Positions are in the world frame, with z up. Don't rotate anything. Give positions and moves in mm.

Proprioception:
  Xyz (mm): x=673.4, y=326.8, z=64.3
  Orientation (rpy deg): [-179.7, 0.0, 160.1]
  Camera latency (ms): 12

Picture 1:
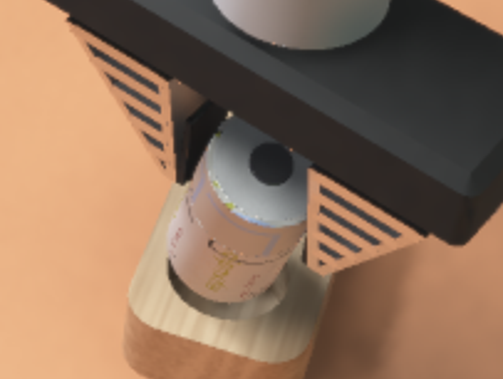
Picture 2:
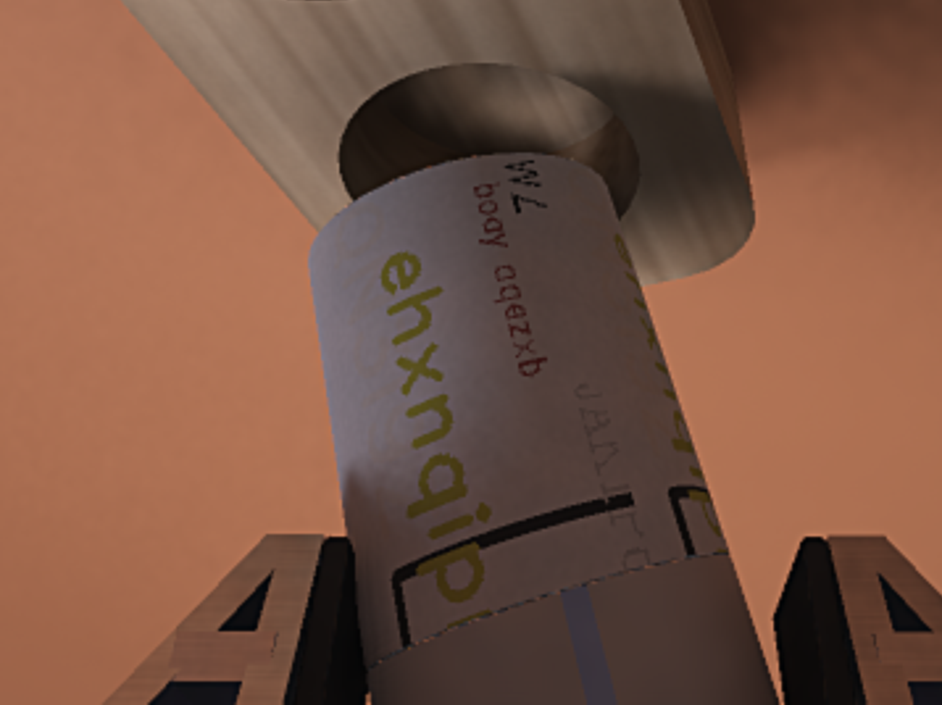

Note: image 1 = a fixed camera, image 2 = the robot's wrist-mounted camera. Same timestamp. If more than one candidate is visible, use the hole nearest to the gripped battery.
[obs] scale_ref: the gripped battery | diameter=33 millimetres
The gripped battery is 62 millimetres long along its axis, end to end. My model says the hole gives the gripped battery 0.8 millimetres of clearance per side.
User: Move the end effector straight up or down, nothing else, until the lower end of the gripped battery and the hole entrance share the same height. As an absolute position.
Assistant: x=673.4, y=326.8, z=55.6

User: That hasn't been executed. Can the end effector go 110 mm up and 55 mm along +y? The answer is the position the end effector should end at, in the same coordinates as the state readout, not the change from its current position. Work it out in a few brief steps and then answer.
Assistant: Now at x=673.4, y=326.8, z=64.3
Move by x=0.0, y=55.0, z=110.0
x: 673.4 + 0.0 = 673.4
y: 326.8 + 55.0 = 381.8
z: 64.3 + 110.0 = 174.3
Answer: x=673.4, y=381.8, z=174.3

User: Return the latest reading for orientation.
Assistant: [-179.7, 0.0, 160.1]
